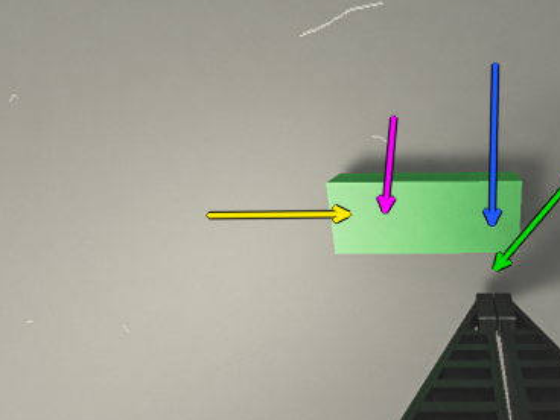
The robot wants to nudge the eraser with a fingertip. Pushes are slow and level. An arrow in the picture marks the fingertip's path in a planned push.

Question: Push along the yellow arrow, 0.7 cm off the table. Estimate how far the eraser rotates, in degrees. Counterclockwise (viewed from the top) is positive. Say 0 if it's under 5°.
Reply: 0
